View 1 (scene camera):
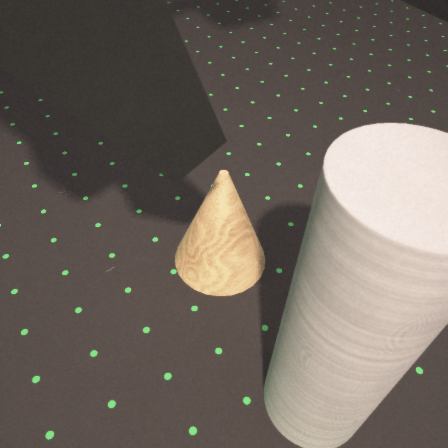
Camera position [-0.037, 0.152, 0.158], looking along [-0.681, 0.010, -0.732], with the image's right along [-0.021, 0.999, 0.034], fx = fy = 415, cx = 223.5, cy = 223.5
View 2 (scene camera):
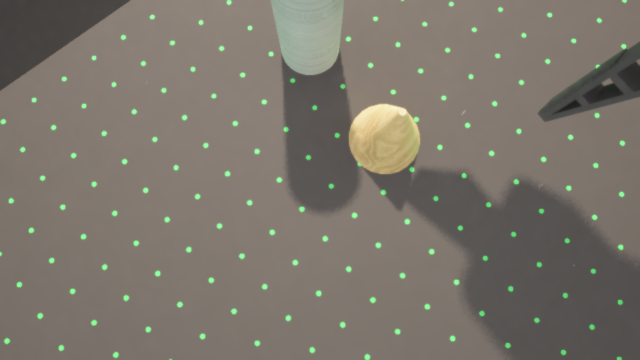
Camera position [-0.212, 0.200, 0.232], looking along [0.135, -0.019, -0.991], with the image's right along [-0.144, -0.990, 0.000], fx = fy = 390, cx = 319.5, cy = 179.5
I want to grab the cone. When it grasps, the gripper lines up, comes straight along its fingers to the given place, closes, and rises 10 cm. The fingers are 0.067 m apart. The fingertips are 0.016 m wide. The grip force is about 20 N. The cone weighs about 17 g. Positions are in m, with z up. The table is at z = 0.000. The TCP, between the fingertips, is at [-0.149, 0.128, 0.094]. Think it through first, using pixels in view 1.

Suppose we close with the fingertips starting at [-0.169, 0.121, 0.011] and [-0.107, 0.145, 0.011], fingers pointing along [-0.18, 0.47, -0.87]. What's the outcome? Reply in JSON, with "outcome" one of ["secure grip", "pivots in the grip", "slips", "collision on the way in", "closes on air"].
Open fingertips: [154, 226] and [198, 352]
Their height above the table: 0.011 m
Way in: clear.
Between the pads: nothing. They close 0.004 m short of it.
Answer: {"outcome": "closes on air"}
